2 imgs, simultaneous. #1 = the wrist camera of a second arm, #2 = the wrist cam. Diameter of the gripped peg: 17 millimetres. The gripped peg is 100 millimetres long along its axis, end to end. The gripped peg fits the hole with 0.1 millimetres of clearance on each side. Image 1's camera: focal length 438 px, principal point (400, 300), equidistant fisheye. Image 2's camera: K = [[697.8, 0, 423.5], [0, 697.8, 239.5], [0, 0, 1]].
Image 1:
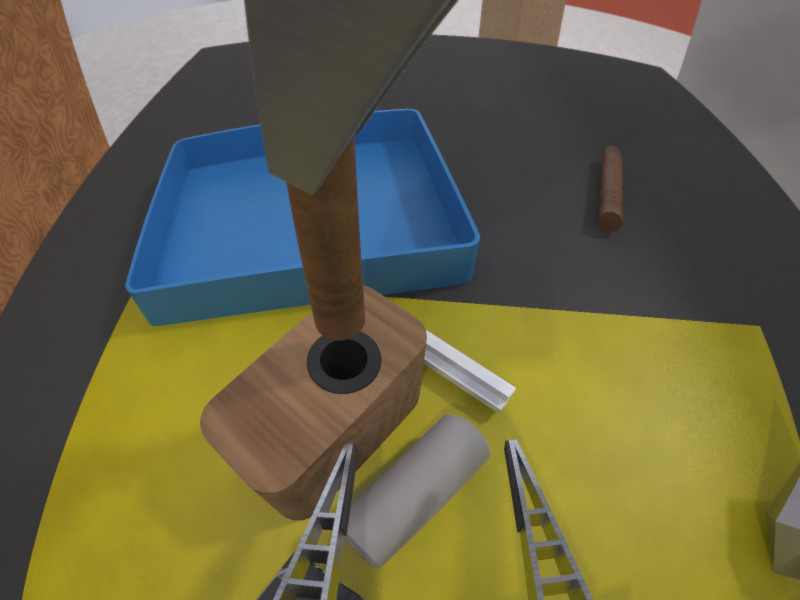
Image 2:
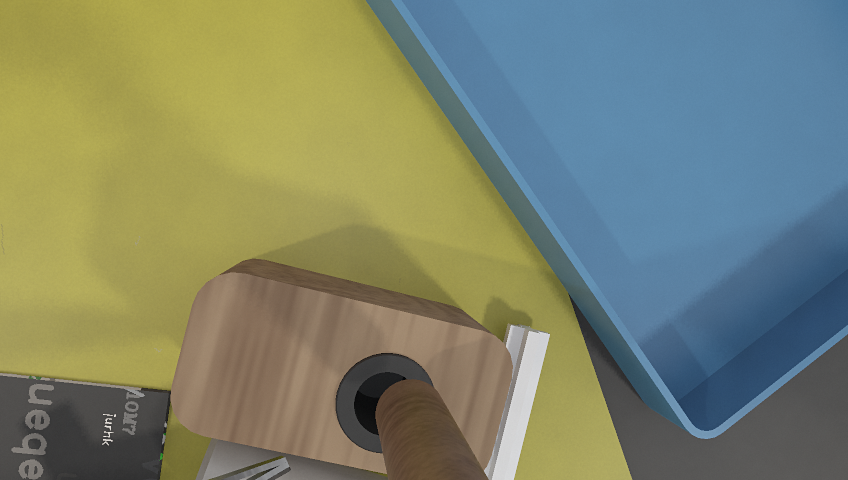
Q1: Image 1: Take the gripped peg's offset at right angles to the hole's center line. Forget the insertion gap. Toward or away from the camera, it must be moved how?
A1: Toward the camera
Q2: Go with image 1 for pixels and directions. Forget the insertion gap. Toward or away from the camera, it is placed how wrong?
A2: Too far away from the camera
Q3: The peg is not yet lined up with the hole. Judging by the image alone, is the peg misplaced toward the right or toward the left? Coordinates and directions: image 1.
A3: Toward the right
